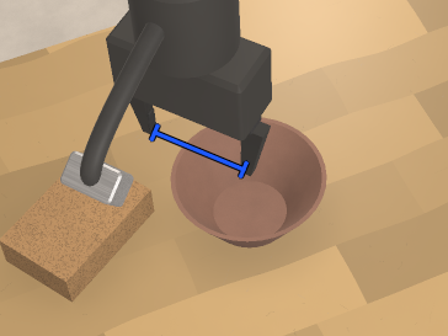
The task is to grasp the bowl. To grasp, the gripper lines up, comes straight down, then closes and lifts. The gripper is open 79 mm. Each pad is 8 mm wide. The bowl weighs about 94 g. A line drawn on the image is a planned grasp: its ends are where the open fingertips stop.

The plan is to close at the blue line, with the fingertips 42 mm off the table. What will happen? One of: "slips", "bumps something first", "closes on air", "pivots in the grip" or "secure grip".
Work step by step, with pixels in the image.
Open fingertips: (154, 132) and (243, 169)
Way in: clear.
The fingers overlap it by 6 mm from their tips.
Width at the pads: 7 mm
Once gripped, the pads press on it about 15° from head-on.
Weight: about 94 g
Center of mass: (249, 197), 55 mm horizontally from the middle of where it's gripped
That's more twist than the pads can resist.
Answer: pivots in the grip
